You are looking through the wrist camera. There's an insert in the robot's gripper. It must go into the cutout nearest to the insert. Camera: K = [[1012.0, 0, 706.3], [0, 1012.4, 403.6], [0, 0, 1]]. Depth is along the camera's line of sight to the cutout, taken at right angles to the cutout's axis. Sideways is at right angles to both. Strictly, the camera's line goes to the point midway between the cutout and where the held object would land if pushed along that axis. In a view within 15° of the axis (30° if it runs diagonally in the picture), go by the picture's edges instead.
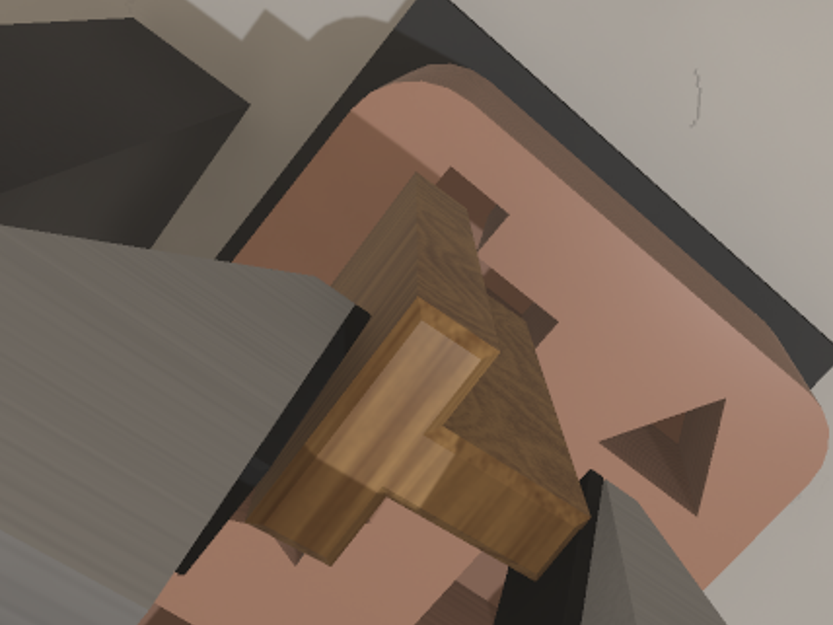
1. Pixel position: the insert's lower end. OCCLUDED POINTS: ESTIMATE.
[438, 292]

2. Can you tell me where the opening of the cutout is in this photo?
[467, 292]

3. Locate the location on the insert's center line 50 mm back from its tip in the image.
[449, 428]

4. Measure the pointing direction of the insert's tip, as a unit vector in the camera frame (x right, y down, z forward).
[-0.26, -0.37, 0.89]

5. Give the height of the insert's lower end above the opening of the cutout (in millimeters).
10.7 mm

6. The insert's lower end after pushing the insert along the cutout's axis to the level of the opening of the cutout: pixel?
[445, 273]

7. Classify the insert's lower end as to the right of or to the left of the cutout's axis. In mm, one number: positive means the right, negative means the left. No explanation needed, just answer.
-4.0

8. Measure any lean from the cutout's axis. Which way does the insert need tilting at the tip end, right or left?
Right

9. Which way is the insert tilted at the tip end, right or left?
Left

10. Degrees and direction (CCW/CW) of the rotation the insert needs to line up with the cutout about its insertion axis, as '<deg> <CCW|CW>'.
2 CW

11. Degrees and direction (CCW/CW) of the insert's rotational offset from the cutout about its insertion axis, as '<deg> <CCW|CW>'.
2 CCW

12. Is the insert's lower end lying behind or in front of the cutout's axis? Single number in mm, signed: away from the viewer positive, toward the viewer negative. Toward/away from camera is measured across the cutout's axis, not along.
-1.7

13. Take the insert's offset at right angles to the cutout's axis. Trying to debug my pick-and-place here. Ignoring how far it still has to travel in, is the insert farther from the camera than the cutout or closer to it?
Closer
